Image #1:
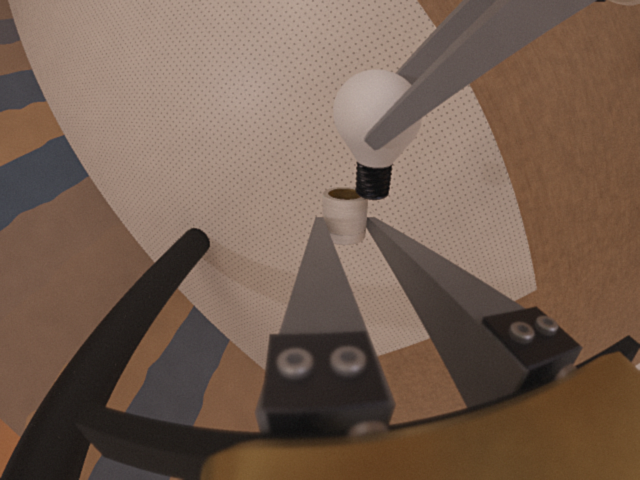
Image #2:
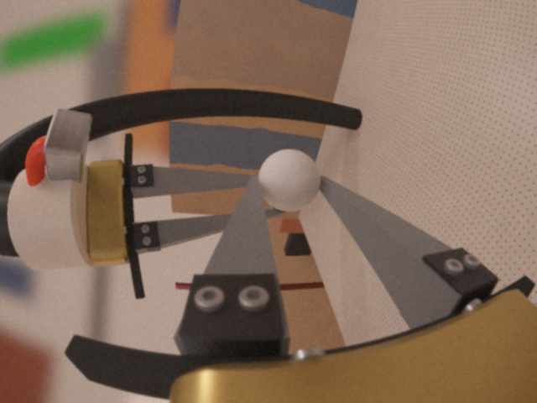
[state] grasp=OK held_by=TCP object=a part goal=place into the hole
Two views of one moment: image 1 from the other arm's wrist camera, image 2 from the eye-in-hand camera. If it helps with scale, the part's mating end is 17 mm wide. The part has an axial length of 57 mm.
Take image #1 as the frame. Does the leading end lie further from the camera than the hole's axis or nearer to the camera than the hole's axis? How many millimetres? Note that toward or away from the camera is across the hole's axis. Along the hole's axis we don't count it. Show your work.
Image #1: leading end at [372, 191], hole at [345, 193]
Image #2: leading end at [281, 201], hole at [288, 188]
Let g be the gap along the axis, d the offset away from image #1's camera, and s the offset to the right in image #1
s ≈ 13.3 mm
In image #1 it looks 1.4 mm out along the axis: 0.94 g + 0.33 d - 0.02 s = 1.4
In image #2 it looks 2.5 mm across the axis (right is positive): 0.75 d + 0.66 s = 2.5
Solving: g = 4.7 mm, d = -8.4 mm
Final answer: 8.4 mm nearer

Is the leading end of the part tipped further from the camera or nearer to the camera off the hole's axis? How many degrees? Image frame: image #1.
11° further

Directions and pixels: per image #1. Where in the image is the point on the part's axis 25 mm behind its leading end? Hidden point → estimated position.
[375, 143]

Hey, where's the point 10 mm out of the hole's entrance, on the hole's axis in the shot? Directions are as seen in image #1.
[346, 175]

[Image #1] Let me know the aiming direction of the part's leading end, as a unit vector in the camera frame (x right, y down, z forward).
[0.03, 0.78, 0.63]

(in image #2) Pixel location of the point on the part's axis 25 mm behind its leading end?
[286, 189]

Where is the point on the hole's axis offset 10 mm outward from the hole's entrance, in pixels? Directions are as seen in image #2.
[293, 183]

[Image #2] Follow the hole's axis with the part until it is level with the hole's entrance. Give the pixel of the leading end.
[279, 203]

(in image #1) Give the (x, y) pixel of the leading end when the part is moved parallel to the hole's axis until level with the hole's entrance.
[371, 200]
